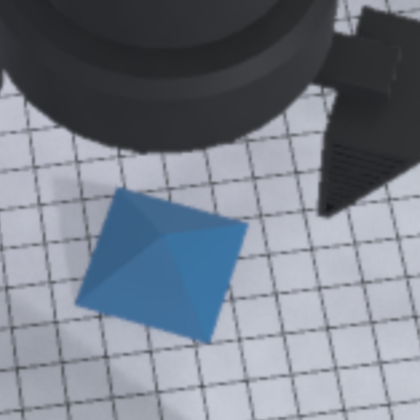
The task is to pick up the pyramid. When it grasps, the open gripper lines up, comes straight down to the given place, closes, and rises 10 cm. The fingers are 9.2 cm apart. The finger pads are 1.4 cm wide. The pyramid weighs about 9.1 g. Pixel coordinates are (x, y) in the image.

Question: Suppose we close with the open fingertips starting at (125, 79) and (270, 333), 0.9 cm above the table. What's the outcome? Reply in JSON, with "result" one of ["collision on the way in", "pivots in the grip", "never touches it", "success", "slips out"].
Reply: {"result": "slips out"}
